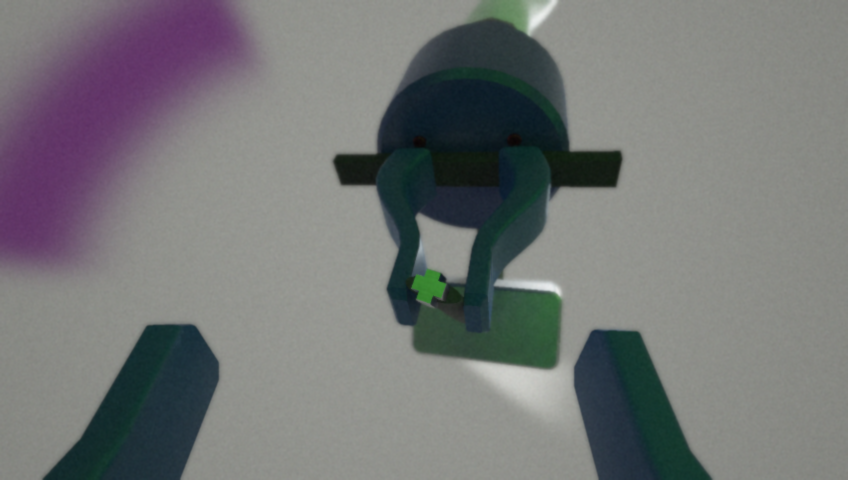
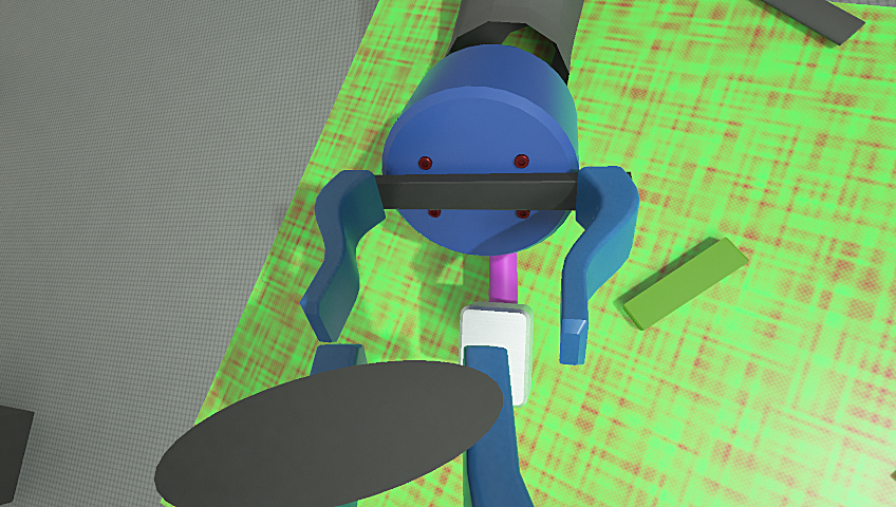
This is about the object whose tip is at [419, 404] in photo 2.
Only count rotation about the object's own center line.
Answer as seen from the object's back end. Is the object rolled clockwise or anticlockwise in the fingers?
Anticlockwise

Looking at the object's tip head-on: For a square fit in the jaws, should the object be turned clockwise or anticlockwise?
Anticlockwise

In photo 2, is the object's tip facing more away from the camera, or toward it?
Away
